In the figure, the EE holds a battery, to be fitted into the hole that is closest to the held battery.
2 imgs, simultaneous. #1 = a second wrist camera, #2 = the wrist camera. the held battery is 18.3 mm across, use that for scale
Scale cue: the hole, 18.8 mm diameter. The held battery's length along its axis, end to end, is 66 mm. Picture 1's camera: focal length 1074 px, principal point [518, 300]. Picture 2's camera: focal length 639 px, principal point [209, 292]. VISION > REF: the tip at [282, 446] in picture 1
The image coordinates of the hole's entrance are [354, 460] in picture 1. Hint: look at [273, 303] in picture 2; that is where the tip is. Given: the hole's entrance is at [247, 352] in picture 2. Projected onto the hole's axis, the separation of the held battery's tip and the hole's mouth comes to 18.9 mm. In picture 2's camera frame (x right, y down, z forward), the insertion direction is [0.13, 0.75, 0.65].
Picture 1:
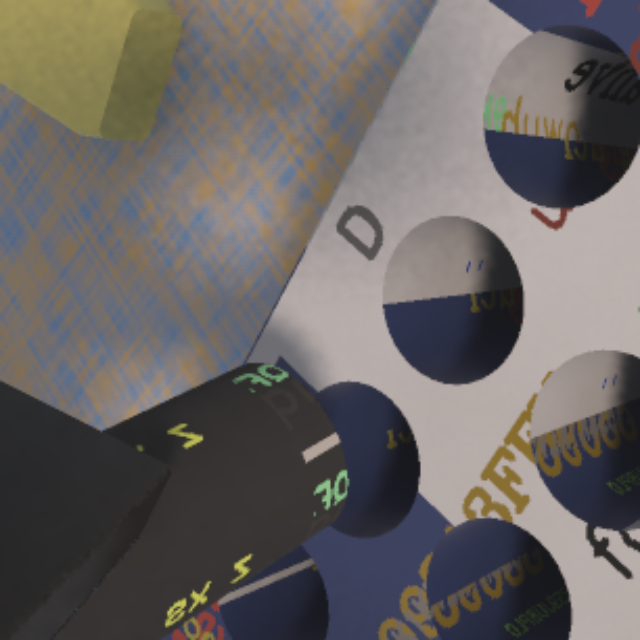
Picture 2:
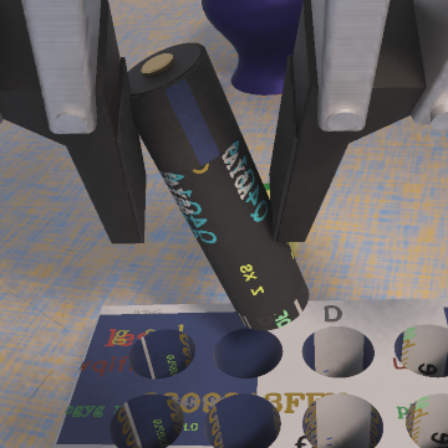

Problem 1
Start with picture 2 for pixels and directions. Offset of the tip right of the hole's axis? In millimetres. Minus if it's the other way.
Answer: 7.9
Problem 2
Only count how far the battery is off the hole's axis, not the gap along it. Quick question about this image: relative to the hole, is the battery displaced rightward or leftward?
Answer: It's displaced rightward.
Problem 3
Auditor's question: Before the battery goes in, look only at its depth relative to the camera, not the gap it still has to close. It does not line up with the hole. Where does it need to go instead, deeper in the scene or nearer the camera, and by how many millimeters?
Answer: Deeper in the scene, 2.3 mm
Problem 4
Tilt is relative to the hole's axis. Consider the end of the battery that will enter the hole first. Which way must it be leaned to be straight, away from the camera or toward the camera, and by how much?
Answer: Toward the camera, 1.7°
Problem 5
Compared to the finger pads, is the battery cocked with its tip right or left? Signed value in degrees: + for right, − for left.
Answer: 22.3
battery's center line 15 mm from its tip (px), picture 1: [161, 515]
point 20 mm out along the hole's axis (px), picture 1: [233, 498]
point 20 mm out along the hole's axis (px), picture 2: [240, 297]
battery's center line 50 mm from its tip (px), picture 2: [192, 136]
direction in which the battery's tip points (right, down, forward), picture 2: [0.39, 0.68, 0.63]
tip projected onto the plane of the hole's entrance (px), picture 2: [278, 355]
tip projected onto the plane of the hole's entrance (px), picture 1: [394, 415]
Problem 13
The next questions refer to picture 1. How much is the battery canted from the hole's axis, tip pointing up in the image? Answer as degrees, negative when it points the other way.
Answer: 11.6
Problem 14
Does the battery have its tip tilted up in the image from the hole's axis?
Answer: yes
